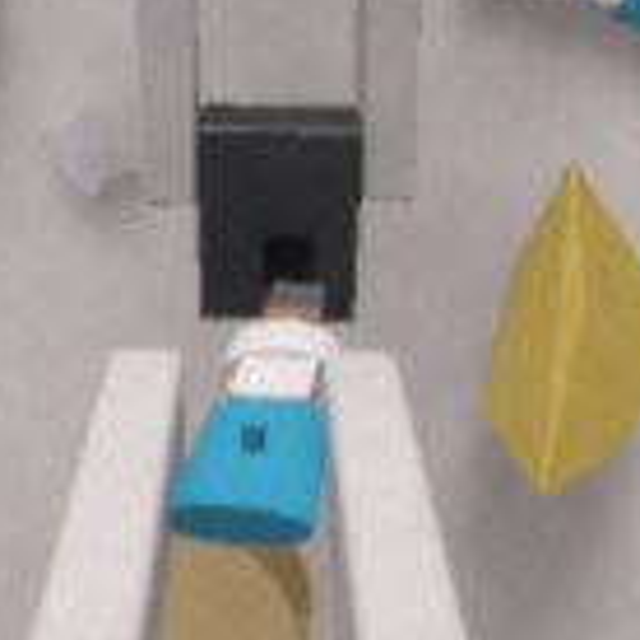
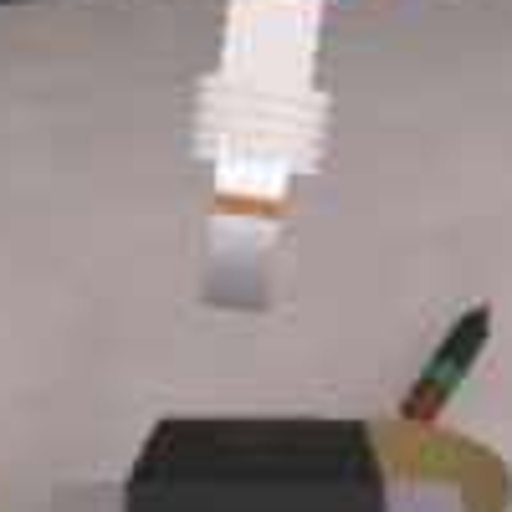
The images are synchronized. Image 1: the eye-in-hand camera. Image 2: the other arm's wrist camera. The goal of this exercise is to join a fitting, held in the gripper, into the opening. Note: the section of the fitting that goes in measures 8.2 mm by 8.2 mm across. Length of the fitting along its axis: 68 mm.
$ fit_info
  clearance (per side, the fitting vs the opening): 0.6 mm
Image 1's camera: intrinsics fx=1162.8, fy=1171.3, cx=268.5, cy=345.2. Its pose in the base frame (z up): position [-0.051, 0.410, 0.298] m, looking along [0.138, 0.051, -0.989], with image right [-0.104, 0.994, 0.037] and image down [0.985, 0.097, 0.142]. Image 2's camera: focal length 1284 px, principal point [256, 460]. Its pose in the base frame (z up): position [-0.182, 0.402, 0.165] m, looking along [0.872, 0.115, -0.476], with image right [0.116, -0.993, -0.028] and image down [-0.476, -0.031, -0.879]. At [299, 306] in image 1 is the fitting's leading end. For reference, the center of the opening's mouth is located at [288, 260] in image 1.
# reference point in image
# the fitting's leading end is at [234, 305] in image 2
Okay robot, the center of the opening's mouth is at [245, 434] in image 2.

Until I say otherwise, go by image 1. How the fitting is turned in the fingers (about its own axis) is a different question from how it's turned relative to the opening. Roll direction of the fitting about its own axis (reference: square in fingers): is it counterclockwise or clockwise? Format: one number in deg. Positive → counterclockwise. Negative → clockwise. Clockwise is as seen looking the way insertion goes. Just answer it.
0
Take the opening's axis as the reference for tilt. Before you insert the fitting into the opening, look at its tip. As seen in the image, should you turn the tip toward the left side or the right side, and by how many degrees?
The left side, 8 degrees
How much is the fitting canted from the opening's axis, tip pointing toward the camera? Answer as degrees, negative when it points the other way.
-1
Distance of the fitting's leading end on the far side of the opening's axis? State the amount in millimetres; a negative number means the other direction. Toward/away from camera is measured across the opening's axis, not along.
+2.4
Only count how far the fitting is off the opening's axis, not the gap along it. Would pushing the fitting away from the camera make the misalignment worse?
Yes
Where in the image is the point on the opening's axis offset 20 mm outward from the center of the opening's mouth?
[291, 301]
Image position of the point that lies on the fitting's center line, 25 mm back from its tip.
[281, 369]
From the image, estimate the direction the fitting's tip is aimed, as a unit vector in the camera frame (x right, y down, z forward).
[0.13, -0.40, 0.91]
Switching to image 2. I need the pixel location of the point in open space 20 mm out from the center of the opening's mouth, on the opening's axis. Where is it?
[245, 277]
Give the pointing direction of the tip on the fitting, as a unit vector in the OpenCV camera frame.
[-0.14, 0.96, 0.22]
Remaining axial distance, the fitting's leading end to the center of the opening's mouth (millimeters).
16.3 mm
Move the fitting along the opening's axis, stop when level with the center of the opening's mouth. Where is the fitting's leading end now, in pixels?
[233, 431]
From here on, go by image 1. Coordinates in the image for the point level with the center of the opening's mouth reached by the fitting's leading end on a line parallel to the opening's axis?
[296, 272]
